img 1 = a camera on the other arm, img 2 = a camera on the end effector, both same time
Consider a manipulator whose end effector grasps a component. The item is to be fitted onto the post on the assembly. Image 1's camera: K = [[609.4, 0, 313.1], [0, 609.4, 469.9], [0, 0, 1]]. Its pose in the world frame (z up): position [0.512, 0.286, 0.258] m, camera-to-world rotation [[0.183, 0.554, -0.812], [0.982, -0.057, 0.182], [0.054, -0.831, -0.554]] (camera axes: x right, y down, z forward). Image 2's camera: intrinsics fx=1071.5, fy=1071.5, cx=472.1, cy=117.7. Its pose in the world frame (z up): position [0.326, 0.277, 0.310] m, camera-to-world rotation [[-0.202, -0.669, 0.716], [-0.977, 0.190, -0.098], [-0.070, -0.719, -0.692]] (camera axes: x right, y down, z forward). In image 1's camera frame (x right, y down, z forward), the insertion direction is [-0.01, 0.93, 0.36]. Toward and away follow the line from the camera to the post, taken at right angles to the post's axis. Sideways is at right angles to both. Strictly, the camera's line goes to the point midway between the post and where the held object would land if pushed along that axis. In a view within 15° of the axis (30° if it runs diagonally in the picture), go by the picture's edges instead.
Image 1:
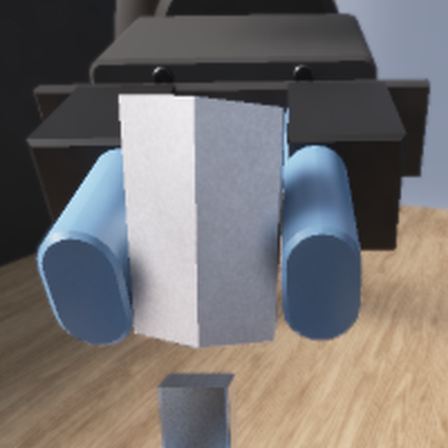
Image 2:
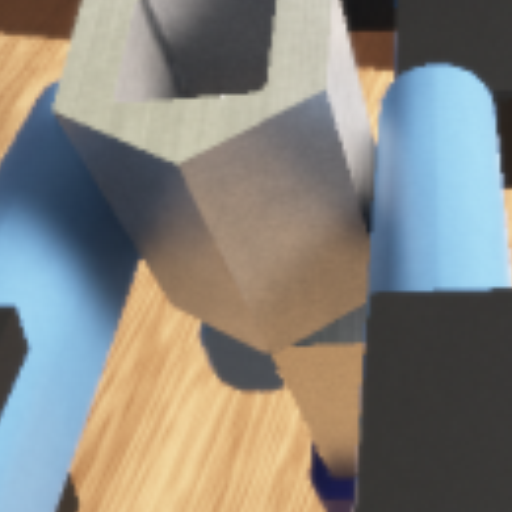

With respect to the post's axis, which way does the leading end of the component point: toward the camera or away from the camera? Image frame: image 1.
Away
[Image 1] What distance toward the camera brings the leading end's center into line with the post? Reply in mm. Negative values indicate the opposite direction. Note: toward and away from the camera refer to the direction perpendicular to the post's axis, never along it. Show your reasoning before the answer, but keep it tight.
Image 1: leading end at (210, 329), post at (197, 379)
Image 2: leading end at (283, 247), post at (320, 294)
Let g be the gap along the axis, d the offset away from image 1's camera, and s the offset to the right in image 1
s ≈ 2.7 mm
In image 1 it looks 8.8 mm out along the axis: 0.98 g + 0.21 d = 8.8
In image 2 it looks 6.3 mm out along the axis: 0.43 g - 0.89 d + 0.15 s = 6.3
Solving: g = 9.4 mm, d = -2.1 mm
=> -2.1
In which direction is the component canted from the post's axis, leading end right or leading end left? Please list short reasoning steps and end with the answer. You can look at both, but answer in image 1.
Leading end at (210, 329)
30 mm back along its center line: (208, 137)
If it were straight, that would be at (200, 138)
The difference has a component of 7.5 px right
At about 6.43 px/mm, that's 7.5 / 6.43 = 1.2 mm
Its back end leans asin(1.2 / 30) = 2° that way, so its leading end points left
=> Left
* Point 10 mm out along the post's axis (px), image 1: (194, 325)
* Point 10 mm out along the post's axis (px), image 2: (308, 257)
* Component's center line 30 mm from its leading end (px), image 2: (211, 72)
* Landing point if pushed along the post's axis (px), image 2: (296, 283)
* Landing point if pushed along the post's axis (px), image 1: (212, 381)
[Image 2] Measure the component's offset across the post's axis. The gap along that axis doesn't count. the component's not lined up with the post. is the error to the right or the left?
to the left
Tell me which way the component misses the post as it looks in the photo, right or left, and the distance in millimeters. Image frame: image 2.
Left, 2.2 millimeters
